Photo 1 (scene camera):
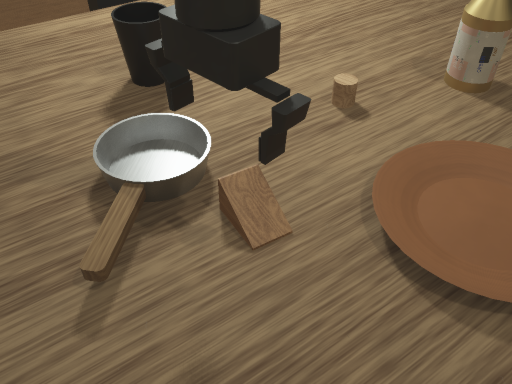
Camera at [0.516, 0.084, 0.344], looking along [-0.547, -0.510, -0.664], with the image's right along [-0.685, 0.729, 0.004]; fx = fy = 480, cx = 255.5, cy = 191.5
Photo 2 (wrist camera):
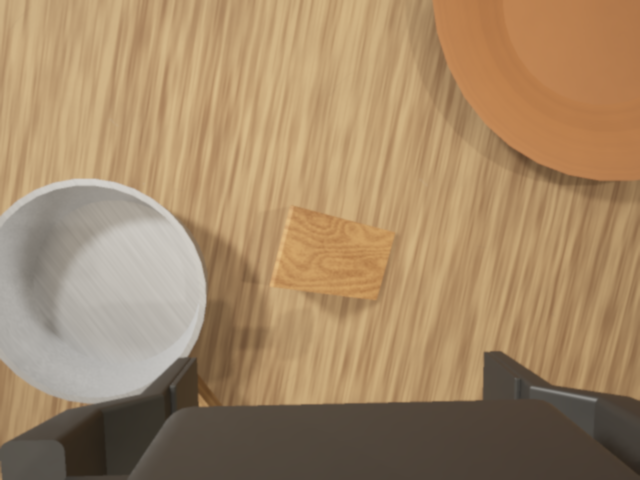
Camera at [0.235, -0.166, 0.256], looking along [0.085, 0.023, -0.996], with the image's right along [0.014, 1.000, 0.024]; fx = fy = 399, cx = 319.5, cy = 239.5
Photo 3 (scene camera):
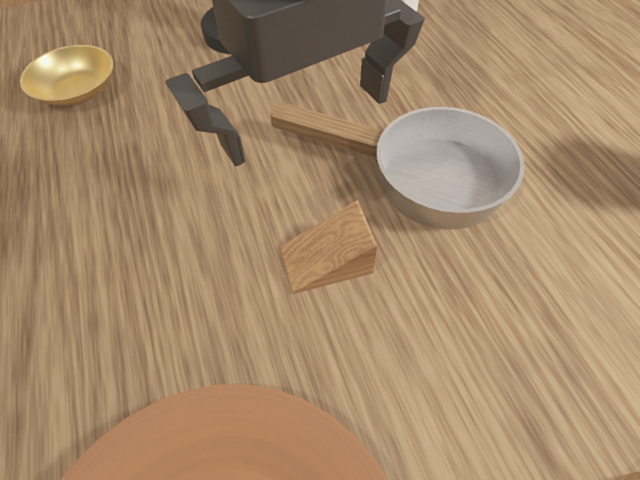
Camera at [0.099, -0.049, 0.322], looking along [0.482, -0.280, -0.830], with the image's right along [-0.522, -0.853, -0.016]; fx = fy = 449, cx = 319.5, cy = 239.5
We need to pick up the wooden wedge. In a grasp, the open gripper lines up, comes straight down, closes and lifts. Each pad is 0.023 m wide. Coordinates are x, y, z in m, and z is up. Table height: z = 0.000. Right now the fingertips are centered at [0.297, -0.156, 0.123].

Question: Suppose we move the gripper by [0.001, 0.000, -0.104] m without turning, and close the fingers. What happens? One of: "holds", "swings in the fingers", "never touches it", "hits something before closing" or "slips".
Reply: slips
